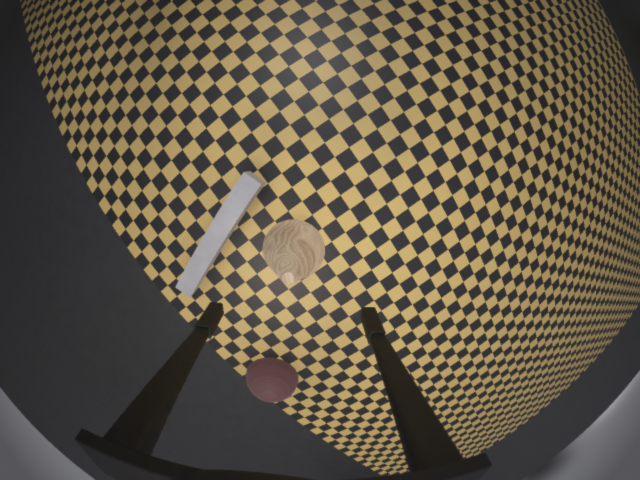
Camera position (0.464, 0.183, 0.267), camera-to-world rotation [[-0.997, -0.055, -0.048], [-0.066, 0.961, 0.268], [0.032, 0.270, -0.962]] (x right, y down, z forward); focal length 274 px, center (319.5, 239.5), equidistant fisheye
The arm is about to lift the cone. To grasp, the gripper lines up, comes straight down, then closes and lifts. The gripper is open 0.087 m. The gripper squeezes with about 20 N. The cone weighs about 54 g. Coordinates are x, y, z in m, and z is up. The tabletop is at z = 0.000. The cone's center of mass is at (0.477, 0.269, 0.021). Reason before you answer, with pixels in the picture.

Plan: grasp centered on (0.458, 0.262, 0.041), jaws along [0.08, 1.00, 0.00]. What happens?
Open fingertips: (305, 301) and (319, 209)
Their height above the table: 0.041 m
Way in: clear.
The fingers overlap it by 0.004 m from their tips.
They only catch its edge, so the first finger pushes it aside.
Answer: A finger catches its edge, and pushes it aside.
